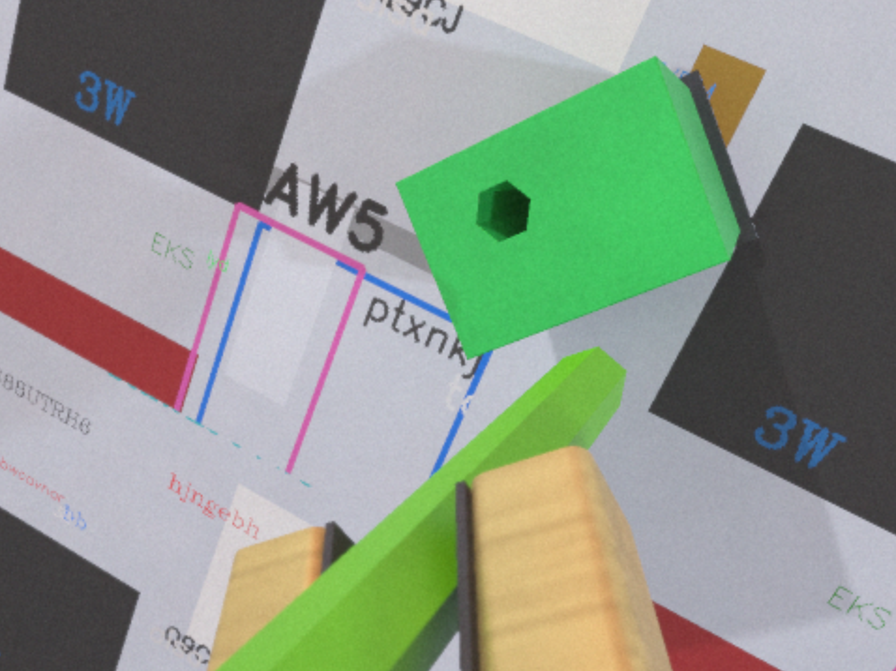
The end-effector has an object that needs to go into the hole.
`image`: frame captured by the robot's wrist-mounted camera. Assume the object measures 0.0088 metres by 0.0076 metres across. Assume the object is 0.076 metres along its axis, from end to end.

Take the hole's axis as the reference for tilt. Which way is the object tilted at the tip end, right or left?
Right
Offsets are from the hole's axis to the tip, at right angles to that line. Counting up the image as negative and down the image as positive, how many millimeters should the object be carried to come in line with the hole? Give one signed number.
-17.9 mm
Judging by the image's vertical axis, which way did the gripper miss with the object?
Down
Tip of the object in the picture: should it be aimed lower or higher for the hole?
lower
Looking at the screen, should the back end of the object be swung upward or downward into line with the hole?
upward
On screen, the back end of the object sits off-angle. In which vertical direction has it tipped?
Down
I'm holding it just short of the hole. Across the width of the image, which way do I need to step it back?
To the left.
